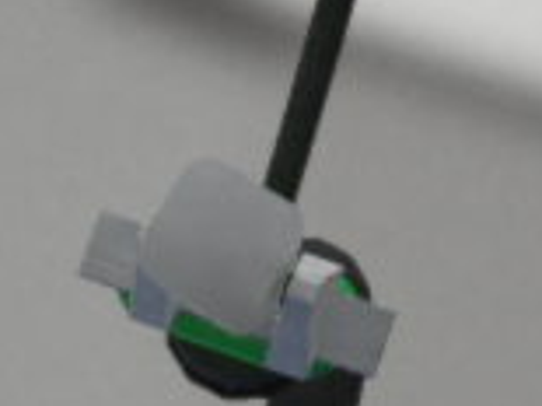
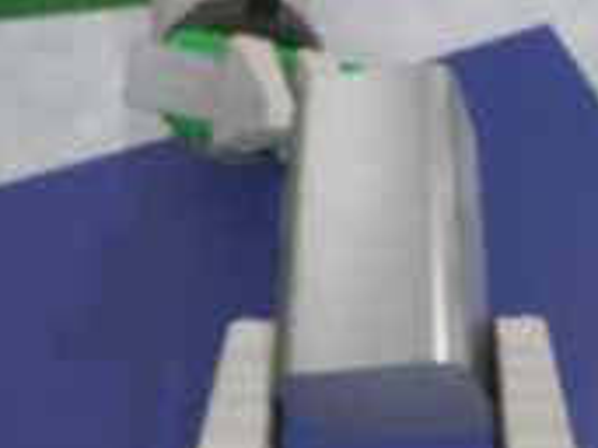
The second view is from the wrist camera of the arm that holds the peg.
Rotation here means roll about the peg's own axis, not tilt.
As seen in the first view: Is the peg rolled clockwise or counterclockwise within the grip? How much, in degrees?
clockwise, 12°
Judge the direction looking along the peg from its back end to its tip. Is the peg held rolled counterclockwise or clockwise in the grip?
counterclockwise
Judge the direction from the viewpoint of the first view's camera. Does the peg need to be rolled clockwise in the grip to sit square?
no
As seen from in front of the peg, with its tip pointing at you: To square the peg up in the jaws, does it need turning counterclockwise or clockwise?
counterclockwise
